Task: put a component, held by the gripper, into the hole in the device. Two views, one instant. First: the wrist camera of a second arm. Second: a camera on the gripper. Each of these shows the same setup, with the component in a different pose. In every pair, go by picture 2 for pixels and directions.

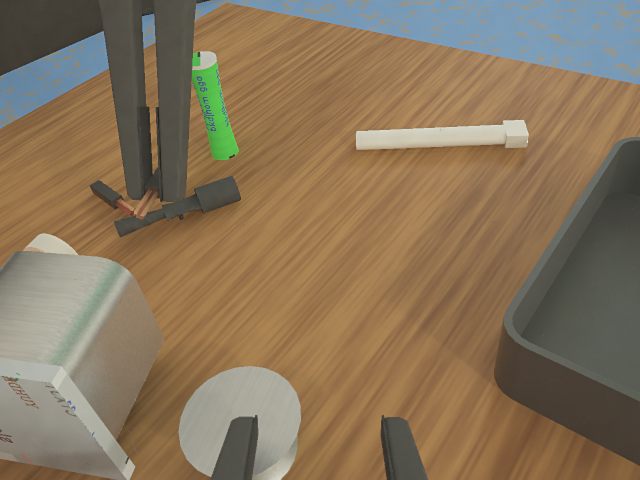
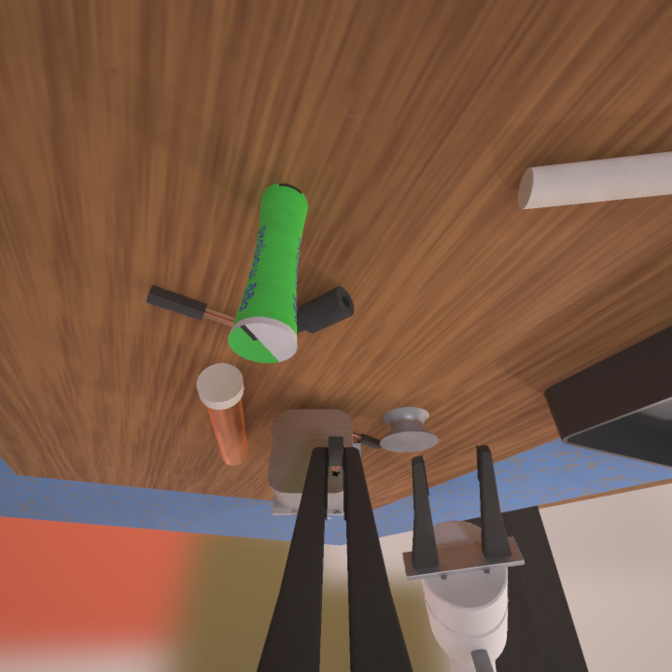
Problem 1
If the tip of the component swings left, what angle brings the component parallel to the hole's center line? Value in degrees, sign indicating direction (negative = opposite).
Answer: 0.0

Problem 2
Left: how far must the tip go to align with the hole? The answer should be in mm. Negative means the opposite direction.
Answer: 0

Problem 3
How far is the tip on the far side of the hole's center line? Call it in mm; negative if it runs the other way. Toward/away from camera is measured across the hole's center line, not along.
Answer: -5

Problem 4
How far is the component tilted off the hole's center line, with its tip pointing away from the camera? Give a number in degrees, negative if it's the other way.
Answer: 0.0

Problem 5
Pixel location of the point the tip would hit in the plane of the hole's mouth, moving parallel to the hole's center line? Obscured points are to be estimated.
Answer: (335, 482)

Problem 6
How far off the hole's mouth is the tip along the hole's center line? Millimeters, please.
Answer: 25 mm

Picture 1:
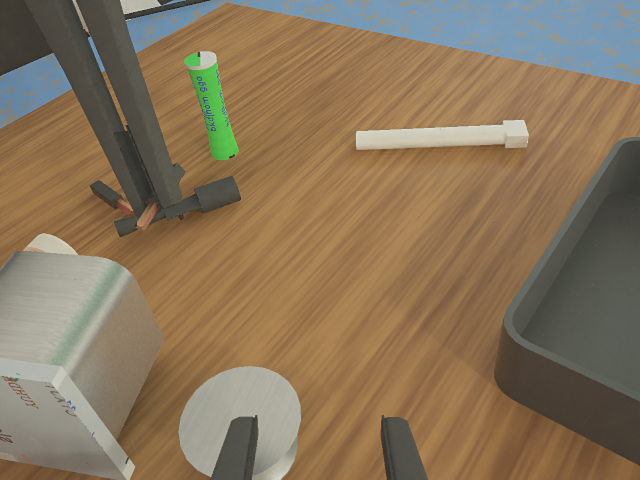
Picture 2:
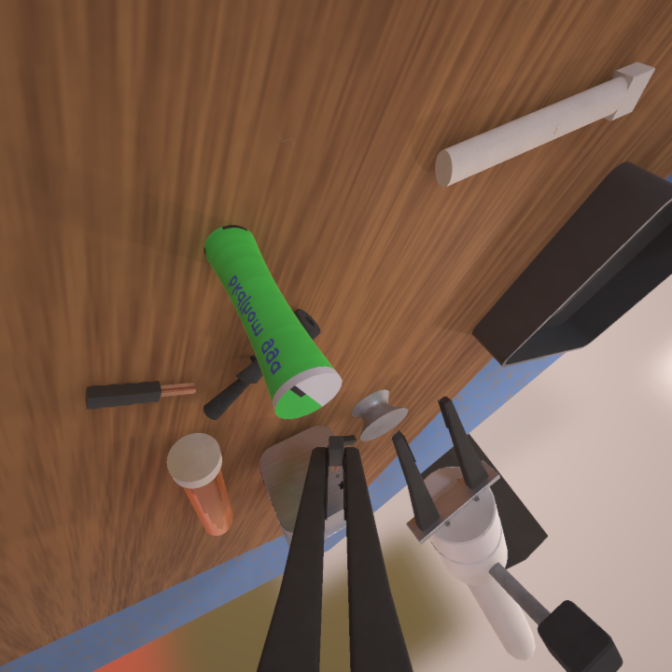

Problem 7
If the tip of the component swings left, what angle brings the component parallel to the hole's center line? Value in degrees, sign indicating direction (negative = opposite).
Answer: -0.6

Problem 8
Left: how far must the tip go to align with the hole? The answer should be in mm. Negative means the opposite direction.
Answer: -4

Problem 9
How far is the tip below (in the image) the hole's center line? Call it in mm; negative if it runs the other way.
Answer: -1

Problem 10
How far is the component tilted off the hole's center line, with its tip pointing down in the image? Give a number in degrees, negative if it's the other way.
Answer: 0.3

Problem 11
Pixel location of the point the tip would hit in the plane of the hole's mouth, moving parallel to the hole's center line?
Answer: (334, 484)

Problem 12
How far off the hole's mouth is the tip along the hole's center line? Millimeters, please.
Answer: 27 mm

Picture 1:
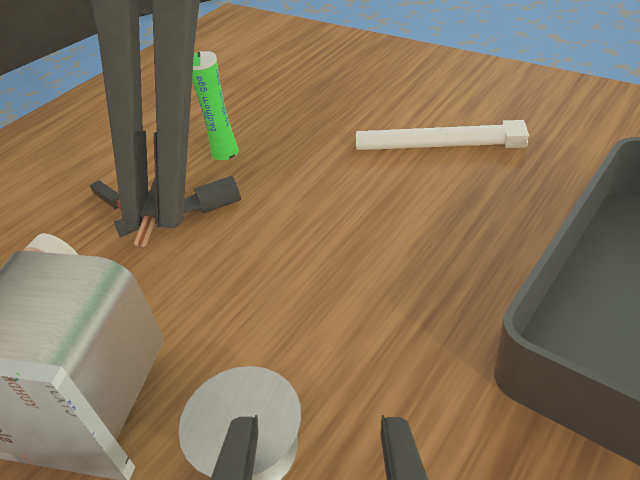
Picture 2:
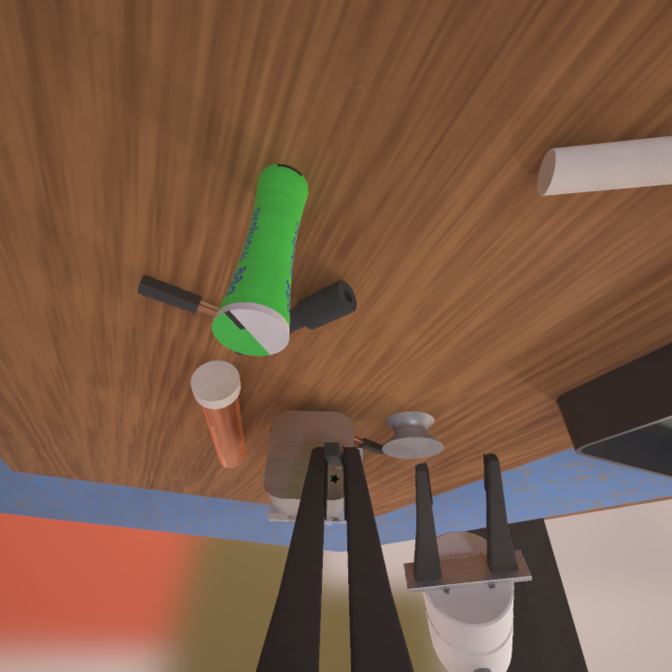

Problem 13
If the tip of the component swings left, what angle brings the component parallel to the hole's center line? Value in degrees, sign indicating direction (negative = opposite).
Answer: 5.2

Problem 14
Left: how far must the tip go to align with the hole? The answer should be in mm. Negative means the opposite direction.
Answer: 2

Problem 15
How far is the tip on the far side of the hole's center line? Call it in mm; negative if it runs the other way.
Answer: 1

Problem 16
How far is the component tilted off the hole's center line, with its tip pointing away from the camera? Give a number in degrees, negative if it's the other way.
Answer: 7.2

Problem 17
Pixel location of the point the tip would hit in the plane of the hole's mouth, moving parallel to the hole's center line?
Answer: (338, 476)

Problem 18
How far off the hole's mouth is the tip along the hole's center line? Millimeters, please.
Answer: 16 mm

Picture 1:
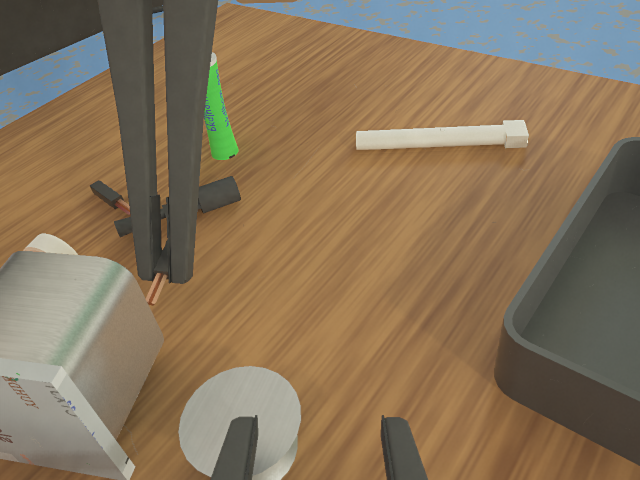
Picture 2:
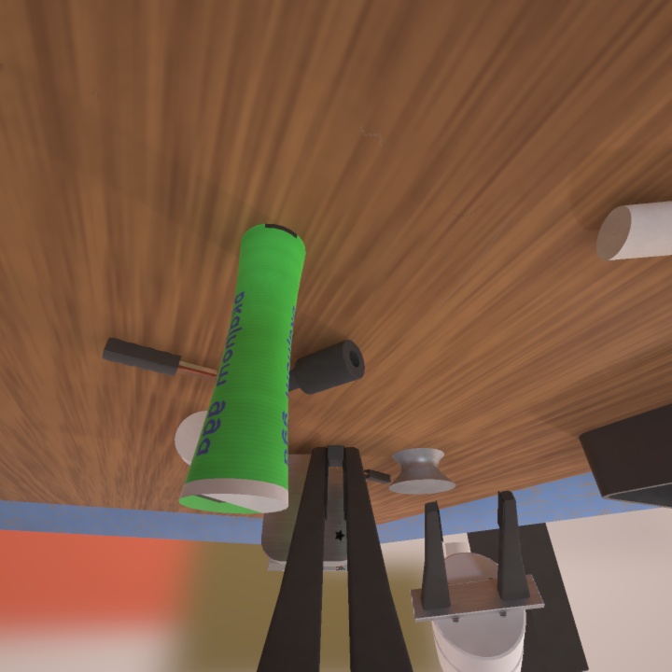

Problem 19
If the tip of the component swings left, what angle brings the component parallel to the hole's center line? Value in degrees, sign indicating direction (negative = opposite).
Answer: 0.1

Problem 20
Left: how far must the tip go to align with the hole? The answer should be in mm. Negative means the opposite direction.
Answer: -2

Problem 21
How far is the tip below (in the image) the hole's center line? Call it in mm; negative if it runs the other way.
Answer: -29

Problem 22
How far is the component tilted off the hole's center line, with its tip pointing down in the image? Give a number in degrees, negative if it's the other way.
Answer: -7.5

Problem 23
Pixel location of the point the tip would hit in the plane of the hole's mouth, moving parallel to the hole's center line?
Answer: (335, 471)

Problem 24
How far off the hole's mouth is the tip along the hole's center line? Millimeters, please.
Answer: 13 mm

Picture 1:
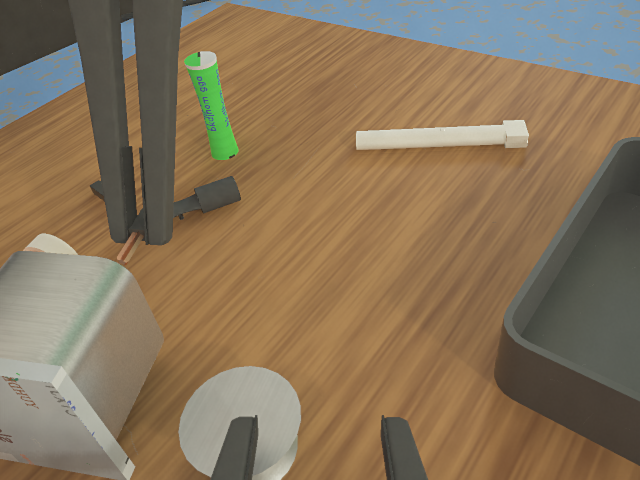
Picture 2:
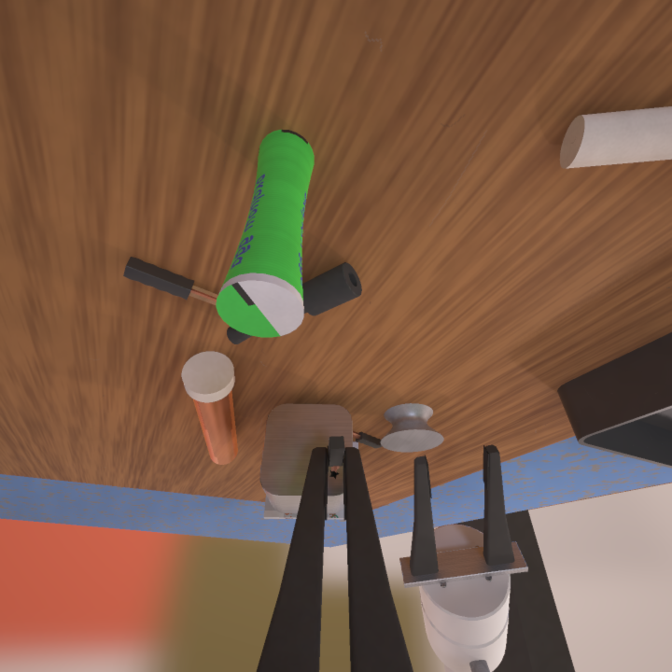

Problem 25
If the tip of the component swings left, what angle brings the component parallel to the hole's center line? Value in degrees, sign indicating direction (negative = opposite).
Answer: 0.0

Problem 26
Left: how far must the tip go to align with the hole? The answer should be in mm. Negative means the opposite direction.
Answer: 0

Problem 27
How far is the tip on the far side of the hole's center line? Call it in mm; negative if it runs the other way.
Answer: 0

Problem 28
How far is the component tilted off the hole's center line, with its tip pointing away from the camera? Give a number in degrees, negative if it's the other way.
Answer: 0.0

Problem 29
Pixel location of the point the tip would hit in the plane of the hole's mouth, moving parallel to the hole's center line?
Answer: (334, 473)

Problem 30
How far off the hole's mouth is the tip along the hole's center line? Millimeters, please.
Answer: 8 mm
